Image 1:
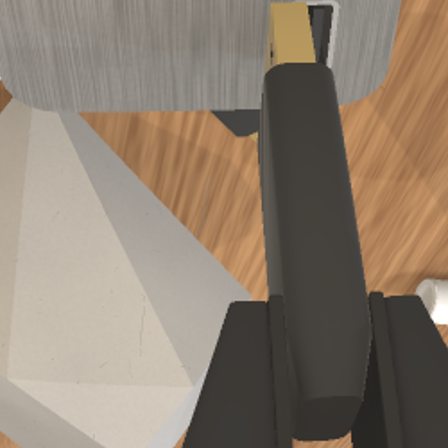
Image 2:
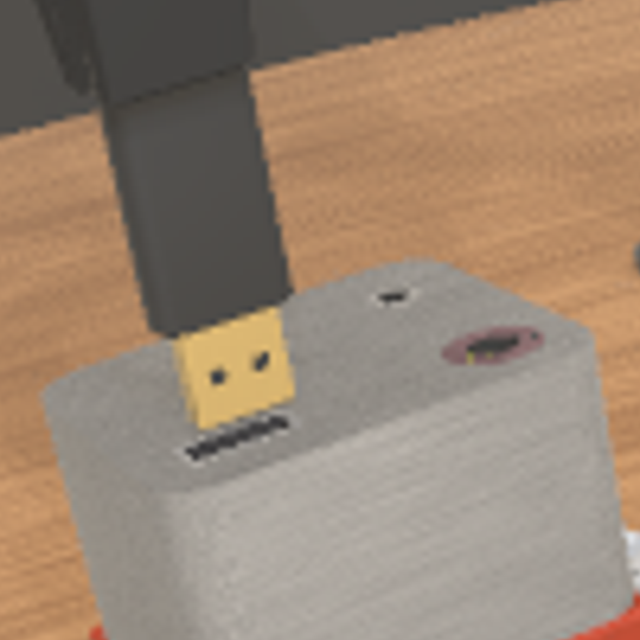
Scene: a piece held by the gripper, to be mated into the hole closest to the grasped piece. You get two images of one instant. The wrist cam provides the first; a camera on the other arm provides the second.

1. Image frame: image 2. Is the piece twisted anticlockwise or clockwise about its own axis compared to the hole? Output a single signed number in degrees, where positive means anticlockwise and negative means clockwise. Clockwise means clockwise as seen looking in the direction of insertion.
-1.5
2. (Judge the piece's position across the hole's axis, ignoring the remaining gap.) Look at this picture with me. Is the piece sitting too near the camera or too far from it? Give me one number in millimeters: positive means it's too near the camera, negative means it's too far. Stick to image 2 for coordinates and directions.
-4.1 mm
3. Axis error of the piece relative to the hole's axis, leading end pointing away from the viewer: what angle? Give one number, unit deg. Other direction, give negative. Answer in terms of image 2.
0.0
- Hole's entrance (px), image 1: (310, 40)
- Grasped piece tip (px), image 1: (284, 36)
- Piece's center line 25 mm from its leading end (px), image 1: (304, 199)
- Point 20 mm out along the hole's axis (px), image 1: (328, 164)
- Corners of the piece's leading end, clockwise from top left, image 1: (270, 0), (307, 0), (298, 68), (264, 68)
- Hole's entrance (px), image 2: (238, 437)
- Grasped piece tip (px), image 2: (243, 409)
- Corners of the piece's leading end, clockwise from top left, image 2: (188, 421), (283, 388), (297, 398), (201, 432)
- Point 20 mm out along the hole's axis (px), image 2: (200, 272)
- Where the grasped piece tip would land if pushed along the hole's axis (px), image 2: (245, 422)
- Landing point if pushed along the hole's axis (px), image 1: (283, 27)
